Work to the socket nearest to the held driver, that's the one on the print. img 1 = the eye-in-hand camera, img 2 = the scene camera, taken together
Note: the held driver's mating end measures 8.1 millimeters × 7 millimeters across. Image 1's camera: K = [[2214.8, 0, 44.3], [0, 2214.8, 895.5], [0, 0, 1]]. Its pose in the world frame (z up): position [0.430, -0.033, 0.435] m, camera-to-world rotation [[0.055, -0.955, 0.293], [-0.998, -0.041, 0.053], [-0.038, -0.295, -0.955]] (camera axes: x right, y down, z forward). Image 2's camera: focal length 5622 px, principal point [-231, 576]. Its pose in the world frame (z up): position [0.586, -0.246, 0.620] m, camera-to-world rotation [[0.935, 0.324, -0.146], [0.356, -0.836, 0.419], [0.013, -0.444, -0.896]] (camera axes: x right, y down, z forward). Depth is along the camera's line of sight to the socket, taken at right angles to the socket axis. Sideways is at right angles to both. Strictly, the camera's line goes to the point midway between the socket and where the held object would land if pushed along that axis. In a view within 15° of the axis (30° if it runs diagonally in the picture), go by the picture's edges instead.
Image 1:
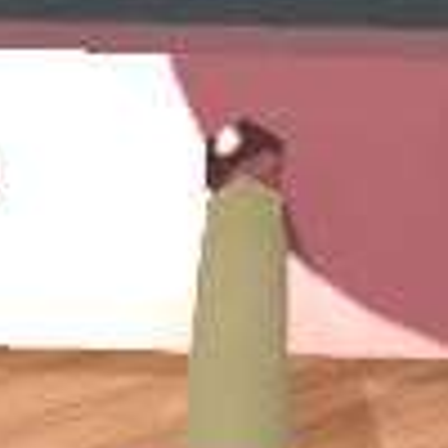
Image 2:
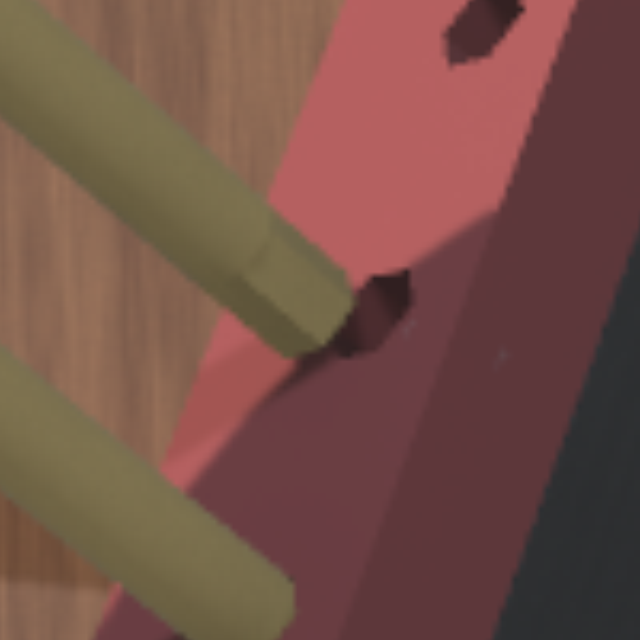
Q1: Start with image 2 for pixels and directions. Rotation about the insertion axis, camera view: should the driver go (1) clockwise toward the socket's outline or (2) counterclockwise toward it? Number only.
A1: 1
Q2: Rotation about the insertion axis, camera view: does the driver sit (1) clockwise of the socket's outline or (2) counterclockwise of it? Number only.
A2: 2
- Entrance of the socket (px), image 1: [243, 165]
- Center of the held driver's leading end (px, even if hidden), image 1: [245, 215]
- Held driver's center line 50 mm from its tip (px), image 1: [238, 402]
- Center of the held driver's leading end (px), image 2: [320, 320]
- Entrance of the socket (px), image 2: [372, 314]
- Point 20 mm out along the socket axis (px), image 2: [193, 161]
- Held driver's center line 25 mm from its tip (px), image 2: [94, 125]
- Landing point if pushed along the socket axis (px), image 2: [329, 327]
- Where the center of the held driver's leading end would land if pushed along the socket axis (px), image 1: [245, 212]
